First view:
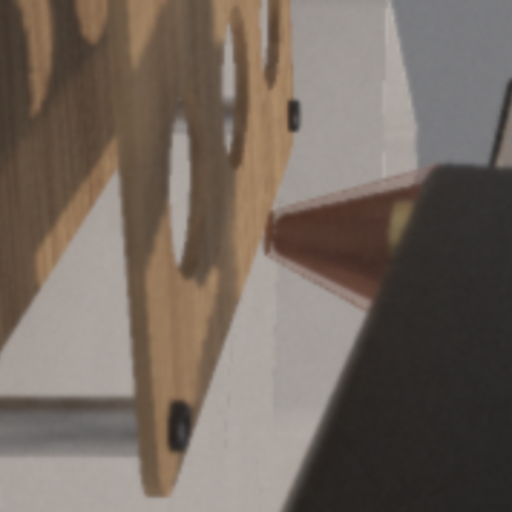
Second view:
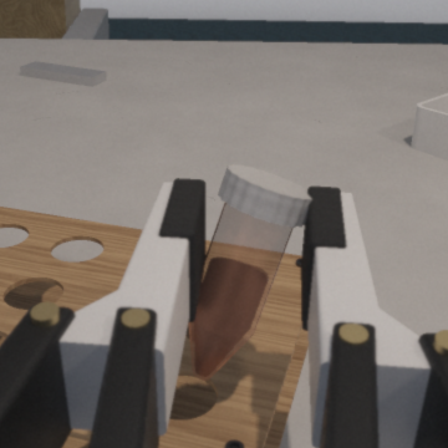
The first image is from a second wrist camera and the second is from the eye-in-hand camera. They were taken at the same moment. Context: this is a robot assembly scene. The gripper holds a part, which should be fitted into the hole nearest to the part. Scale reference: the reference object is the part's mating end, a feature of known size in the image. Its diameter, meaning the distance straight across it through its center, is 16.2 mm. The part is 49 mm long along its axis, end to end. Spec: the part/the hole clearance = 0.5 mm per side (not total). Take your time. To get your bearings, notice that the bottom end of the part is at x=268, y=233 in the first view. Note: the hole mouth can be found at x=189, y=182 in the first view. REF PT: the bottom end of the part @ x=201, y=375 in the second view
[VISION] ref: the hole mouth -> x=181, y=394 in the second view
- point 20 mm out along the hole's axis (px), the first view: x=419, y=183
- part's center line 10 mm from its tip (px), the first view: x=377, y=245
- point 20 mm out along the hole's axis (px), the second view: x=182, y=323
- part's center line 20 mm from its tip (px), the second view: x=228, y=298
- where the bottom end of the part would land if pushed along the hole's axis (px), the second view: x=200, y=398
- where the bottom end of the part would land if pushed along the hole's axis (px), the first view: x=192, y=232

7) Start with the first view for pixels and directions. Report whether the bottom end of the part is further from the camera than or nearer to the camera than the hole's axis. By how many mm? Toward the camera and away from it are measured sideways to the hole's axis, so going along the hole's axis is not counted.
2 mm further

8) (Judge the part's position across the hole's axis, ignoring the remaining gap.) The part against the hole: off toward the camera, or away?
away

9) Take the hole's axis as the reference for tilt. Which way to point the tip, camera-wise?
Away from the camera.

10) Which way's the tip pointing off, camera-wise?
Toward the camera.

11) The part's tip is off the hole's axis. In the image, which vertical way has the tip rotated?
Up

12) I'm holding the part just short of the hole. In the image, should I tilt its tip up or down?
Down
